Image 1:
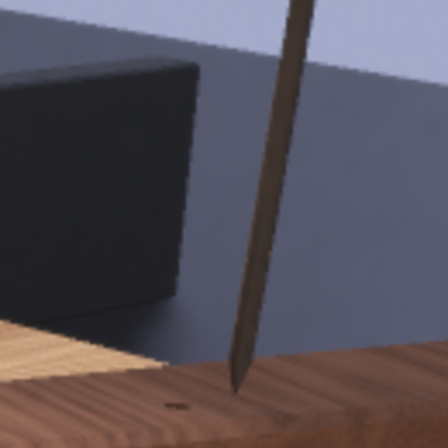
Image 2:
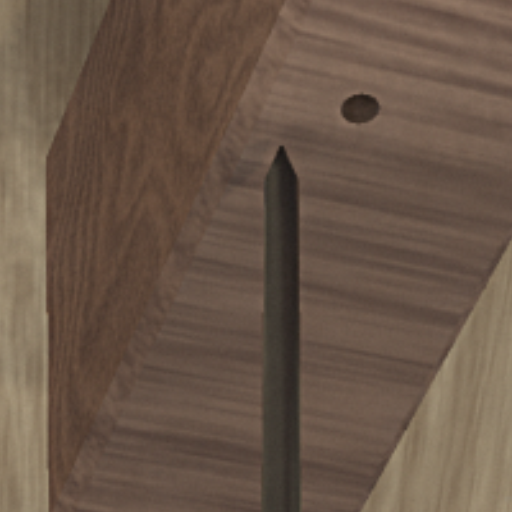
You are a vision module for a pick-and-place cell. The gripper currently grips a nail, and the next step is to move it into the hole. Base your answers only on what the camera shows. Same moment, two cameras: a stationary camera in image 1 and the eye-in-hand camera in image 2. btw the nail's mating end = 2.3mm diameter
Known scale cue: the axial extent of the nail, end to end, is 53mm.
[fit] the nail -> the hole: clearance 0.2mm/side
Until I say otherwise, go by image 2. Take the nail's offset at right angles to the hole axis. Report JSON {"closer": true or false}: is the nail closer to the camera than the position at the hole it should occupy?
{"closer": false}
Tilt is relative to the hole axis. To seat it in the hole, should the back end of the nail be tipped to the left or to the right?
right
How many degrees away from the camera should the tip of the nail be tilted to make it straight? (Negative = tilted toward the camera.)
-2°
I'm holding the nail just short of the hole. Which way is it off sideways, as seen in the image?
Left.
